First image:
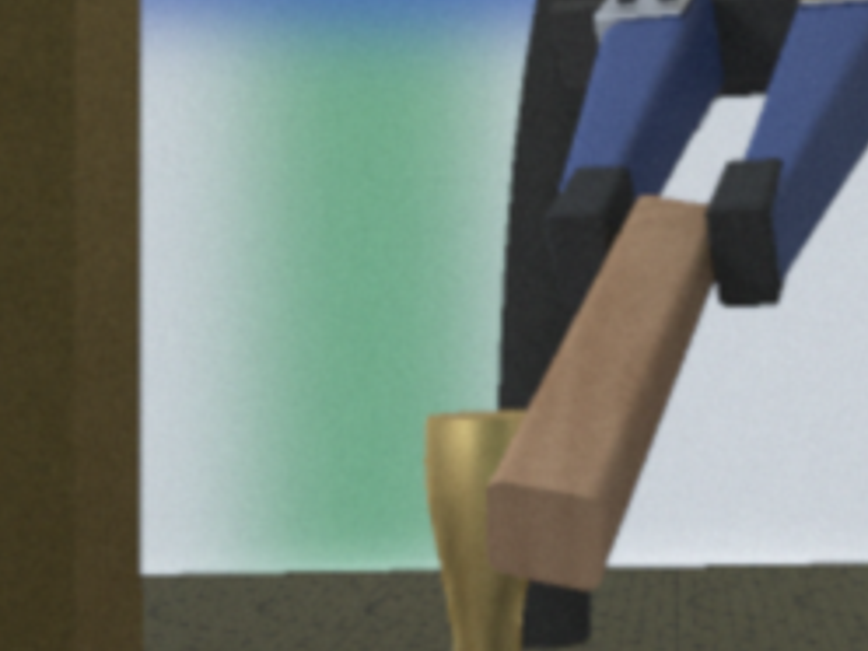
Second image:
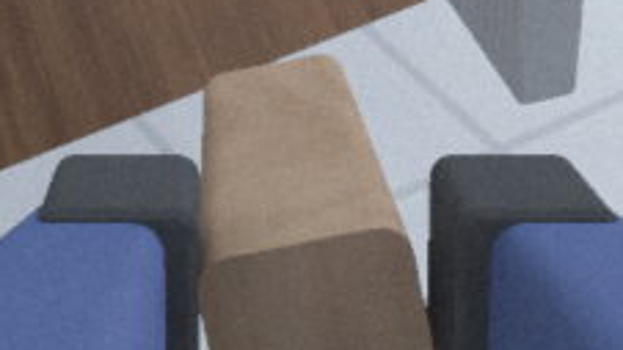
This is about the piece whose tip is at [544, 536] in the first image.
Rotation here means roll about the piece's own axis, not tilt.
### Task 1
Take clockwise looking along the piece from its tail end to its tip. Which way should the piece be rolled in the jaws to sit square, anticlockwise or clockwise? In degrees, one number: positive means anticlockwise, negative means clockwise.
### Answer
-11.7

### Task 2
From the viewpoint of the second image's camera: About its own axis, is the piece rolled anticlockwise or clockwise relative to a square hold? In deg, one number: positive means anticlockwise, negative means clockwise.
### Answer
11.7

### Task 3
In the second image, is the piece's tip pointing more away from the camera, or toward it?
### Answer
away
